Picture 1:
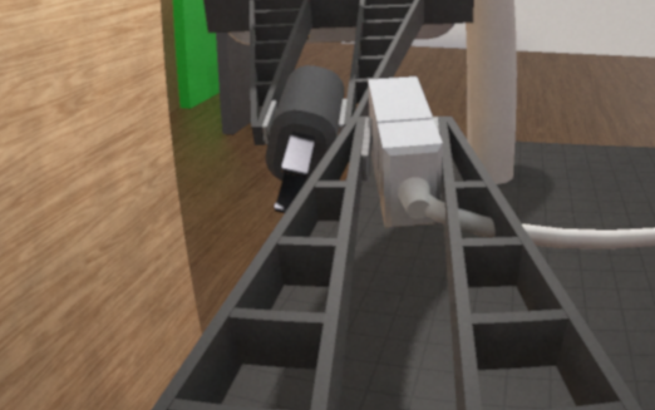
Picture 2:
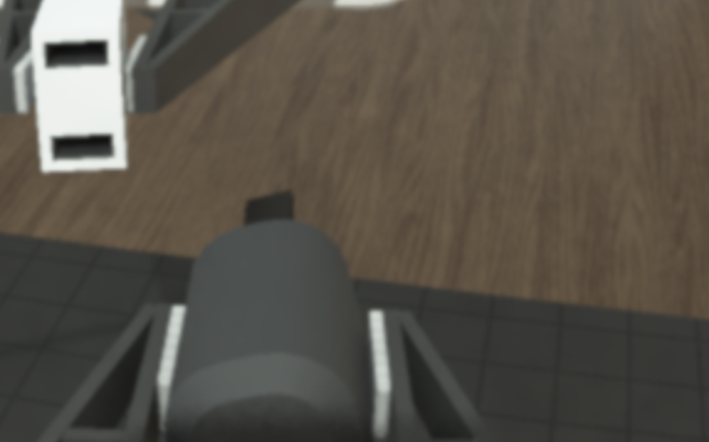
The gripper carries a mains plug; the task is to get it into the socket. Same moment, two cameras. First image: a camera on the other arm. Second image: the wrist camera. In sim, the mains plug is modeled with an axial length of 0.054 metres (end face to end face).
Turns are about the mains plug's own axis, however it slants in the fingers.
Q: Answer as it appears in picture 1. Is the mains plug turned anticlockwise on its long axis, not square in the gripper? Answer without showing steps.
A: no

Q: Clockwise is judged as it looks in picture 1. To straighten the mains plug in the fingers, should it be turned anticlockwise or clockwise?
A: anticlockwise

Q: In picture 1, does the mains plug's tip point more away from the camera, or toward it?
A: toward

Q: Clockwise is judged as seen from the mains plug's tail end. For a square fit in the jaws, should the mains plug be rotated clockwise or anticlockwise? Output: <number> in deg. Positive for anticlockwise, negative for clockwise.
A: -16
